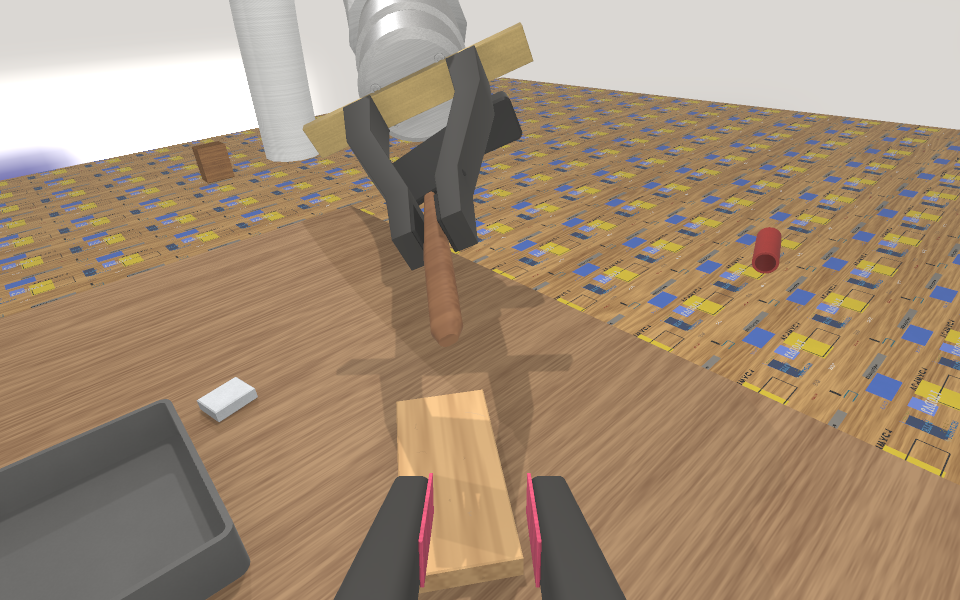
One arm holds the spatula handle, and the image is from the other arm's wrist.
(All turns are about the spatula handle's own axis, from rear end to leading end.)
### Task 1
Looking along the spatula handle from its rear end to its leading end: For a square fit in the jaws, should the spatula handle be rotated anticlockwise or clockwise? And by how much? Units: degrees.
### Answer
10° anticlockwise
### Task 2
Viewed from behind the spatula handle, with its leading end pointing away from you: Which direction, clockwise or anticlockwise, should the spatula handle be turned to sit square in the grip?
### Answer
Anticlockwise
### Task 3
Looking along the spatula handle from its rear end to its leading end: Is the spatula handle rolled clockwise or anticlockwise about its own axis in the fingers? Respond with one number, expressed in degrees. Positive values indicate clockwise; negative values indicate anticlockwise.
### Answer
+10
